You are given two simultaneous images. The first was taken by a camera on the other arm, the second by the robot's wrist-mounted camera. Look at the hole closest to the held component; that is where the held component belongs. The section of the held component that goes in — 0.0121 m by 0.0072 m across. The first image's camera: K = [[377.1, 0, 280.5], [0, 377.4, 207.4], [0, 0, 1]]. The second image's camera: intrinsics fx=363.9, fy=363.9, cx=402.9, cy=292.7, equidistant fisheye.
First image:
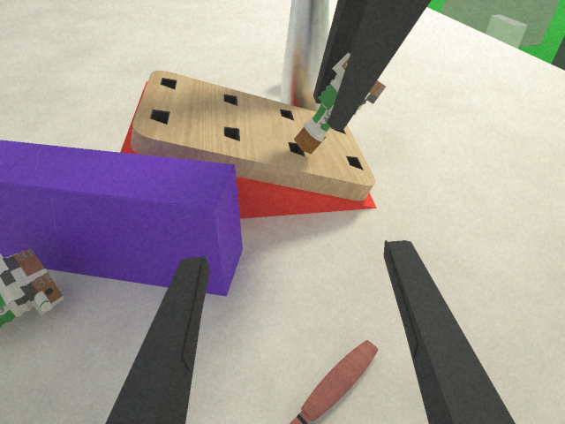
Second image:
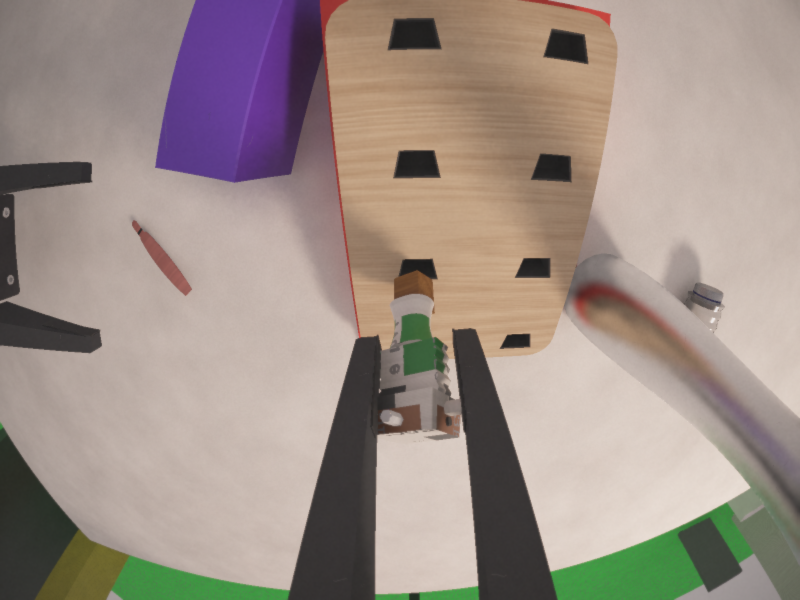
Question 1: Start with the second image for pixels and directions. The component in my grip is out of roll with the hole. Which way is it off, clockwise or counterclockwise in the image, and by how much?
Counterclockwise, by 29°.
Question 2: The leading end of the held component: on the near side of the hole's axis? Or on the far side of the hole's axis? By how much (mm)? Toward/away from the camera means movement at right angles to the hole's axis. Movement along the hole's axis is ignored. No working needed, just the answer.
far side, 1 mm
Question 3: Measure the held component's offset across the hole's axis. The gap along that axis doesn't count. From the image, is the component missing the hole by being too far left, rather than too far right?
Yes
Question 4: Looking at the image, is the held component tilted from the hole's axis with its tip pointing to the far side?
no
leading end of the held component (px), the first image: [301, 145]
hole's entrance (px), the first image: [296, 148]
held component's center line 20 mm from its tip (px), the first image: [325, 118]
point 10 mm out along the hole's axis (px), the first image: [302, 133]
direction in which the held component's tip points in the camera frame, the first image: [-0.61, 0.65, 0.46]
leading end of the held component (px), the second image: [411, 279]
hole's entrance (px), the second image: [417, 269]
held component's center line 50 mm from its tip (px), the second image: [415, 433]
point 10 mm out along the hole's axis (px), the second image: [418, 288]
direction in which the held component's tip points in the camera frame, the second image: [-0.01, -0.85, 0.53]
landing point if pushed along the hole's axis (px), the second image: [411, 273]
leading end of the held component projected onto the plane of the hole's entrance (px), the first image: [299, 151]
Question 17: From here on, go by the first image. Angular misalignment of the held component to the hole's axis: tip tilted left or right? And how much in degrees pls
left, 17°
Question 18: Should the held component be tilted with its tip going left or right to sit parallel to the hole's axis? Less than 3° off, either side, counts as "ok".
right
